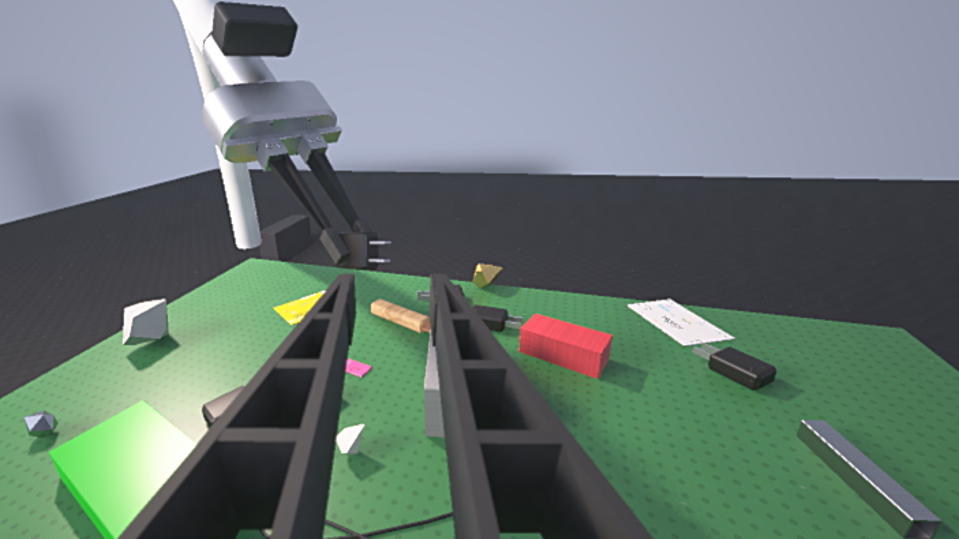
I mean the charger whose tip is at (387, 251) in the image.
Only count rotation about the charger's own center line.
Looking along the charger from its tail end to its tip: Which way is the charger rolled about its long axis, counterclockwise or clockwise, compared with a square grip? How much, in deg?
17° counterclockwise
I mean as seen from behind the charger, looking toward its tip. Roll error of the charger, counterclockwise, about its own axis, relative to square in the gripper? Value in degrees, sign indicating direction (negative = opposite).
17
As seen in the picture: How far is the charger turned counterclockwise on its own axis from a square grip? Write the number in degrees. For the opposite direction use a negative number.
-17
